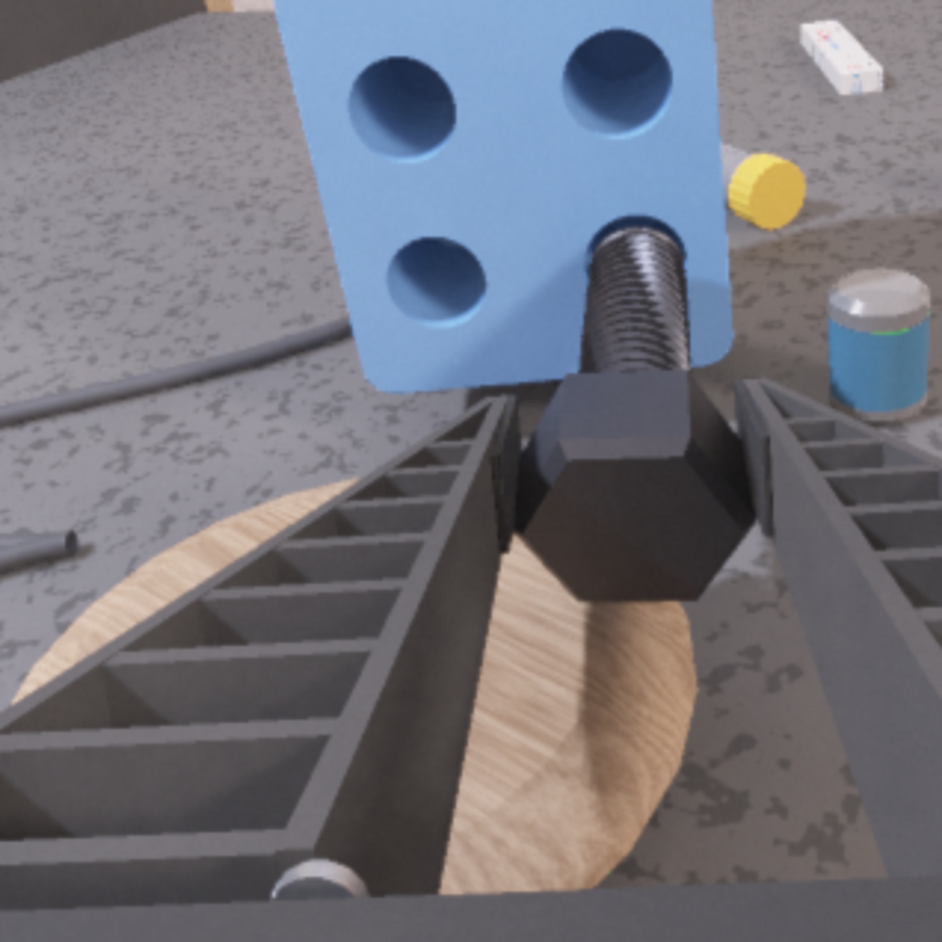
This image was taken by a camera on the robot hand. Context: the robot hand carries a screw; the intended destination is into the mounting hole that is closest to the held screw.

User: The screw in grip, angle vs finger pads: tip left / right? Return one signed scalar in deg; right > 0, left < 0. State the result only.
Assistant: 4

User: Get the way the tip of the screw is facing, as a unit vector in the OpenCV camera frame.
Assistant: [0.08, -0.54, 0.84]

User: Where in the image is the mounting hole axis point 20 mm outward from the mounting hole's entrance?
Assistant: x=637, y=305

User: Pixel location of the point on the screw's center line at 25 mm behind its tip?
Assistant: x=635, y=333

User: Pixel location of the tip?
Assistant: x=637, y=268

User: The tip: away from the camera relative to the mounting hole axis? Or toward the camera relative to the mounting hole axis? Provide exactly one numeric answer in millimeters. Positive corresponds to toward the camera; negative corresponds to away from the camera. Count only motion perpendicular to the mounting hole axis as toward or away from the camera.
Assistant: 0

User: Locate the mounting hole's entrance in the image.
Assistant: x=635, y=262

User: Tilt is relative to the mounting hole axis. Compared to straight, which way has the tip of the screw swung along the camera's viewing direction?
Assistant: Toward the camera

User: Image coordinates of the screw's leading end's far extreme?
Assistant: x=639, y=307

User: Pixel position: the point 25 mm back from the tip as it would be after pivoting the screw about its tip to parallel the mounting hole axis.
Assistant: x=640, y=324

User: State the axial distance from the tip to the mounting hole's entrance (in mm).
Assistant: 3

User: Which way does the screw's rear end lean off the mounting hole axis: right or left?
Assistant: Left

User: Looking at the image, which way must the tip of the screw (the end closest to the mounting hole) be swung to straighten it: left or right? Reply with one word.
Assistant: left

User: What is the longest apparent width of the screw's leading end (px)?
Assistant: 89

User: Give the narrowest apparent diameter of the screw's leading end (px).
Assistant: 78

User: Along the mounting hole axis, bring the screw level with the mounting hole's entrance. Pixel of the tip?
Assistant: x=637, y=263

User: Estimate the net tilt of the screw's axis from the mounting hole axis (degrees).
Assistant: 4
